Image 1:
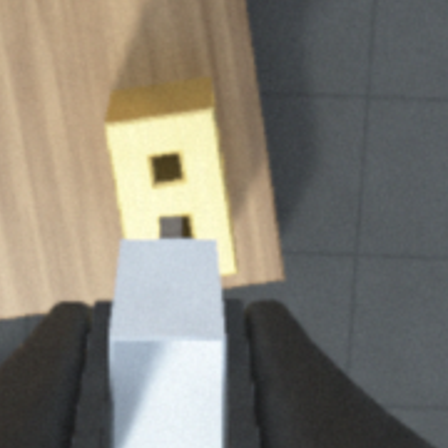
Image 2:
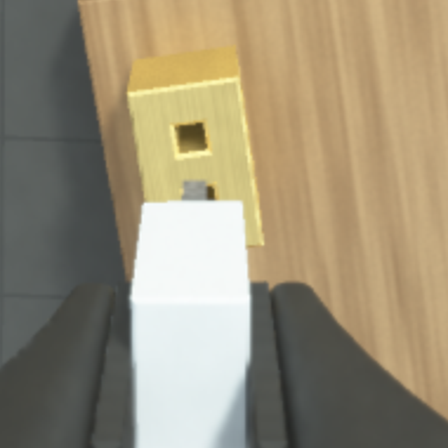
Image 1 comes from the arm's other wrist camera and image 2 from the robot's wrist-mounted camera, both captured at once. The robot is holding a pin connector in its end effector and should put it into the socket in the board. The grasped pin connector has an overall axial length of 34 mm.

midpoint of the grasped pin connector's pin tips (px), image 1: [171, 261]
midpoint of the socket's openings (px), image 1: [172, 200]
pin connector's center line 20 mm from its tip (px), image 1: [169, 352]
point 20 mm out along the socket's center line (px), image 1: [170, 270]
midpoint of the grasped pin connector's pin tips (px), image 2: [194, 227]
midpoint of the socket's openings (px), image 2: [196, 171]
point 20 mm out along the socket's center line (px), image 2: [194, 240]
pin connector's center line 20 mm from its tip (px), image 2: [193, 317]
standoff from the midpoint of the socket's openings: 17 mm
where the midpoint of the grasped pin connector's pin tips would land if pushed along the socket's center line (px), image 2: [196, 169]
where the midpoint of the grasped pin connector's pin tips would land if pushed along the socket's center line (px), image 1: [172, 202]
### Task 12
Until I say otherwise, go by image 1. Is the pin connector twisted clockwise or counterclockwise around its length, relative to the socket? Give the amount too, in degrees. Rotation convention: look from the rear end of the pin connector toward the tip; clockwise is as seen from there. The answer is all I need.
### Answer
clockwise, 8.2 degrees
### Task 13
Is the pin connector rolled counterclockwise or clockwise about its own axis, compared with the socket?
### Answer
clockwise
